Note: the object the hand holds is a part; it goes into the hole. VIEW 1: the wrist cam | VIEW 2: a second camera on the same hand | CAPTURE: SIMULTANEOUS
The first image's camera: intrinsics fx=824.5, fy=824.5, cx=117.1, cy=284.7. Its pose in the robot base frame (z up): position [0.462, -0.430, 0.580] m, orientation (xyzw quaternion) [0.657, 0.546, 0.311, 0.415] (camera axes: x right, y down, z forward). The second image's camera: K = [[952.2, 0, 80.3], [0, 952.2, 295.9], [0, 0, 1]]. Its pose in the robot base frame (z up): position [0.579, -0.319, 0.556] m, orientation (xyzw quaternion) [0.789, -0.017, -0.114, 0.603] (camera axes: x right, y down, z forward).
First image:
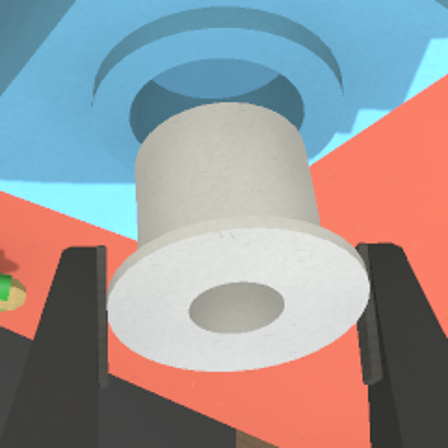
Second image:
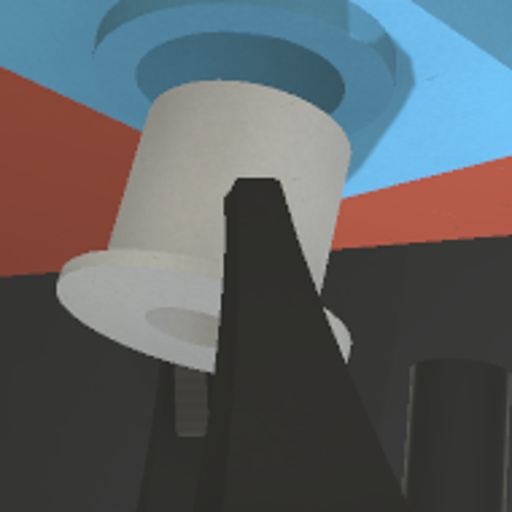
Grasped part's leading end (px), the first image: (219, 165)
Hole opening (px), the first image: (215, 119)
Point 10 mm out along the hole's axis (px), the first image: (216, 169)
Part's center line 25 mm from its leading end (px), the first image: (234, 292)
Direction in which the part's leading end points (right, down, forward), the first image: [-0.02, -0.82, 0.57]
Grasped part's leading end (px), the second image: (246, 139)
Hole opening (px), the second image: (238, 87)
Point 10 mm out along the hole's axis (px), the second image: (229, 153)
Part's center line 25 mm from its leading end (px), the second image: (202, 308)
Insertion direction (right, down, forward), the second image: [0.16, -0.96, 0.25]
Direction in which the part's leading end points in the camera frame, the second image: [0.28, -0.91, 0.30]
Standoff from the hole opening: 7.9 mm
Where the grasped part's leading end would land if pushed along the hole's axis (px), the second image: (253, 87)
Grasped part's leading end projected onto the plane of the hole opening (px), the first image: (218, 127)
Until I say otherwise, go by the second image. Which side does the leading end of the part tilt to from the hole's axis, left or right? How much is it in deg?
Right, 7°
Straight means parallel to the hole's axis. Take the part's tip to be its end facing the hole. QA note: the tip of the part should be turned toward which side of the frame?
Left
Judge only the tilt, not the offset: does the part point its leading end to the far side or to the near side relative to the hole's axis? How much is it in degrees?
Far side, 5°
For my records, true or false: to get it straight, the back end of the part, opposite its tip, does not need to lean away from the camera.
False
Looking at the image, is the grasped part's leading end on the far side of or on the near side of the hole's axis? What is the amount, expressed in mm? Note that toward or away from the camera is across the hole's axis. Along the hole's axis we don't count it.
Near side, 0.4 mm
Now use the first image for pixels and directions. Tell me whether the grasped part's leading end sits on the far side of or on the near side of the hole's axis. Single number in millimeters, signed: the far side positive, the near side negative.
2.1
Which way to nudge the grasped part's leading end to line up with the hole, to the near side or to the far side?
Near side
